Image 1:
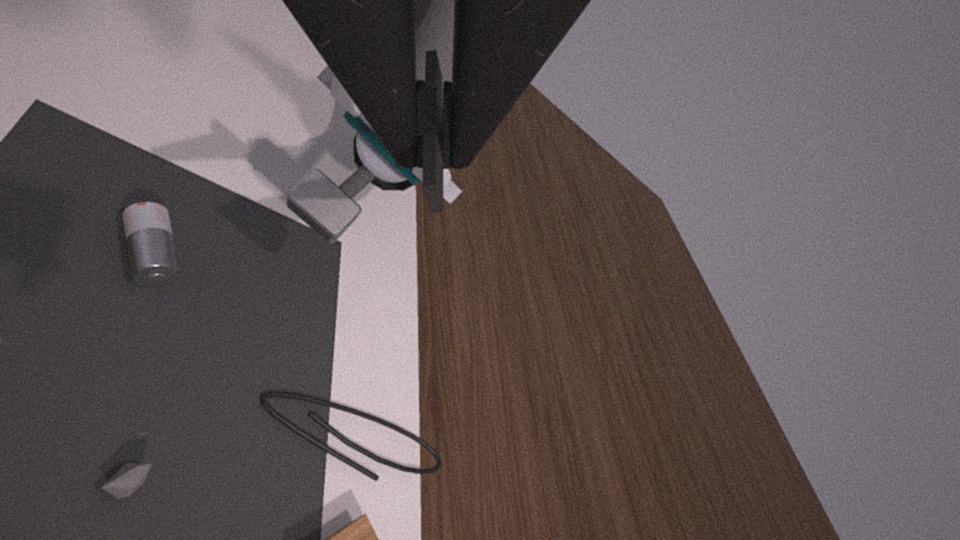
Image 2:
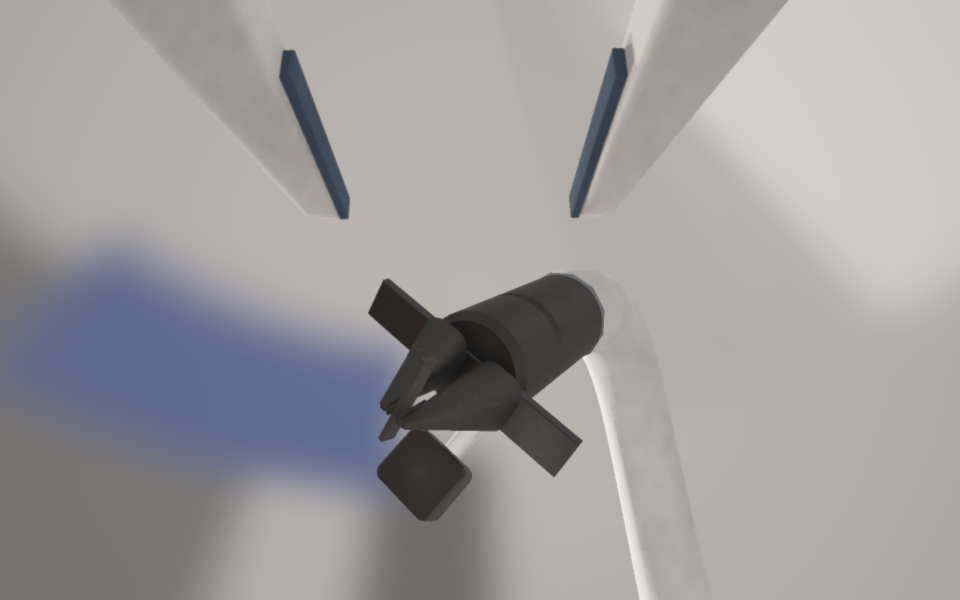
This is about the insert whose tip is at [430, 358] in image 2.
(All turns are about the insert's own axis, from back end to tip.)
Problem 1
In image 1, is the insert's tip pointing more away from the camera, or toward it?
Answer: away
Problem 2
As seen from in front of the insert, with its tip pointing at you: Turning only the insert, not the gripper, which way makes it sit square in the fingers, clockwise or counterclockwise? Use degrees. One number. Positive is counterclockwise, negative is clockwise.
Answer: 13
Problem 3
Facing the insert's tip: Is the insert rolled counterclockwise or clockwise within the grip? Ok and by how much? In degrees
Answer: 13° clockwise
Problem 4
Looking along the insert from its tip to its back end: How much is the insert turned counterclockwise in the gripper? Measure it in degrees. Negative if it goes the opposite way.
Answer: -13
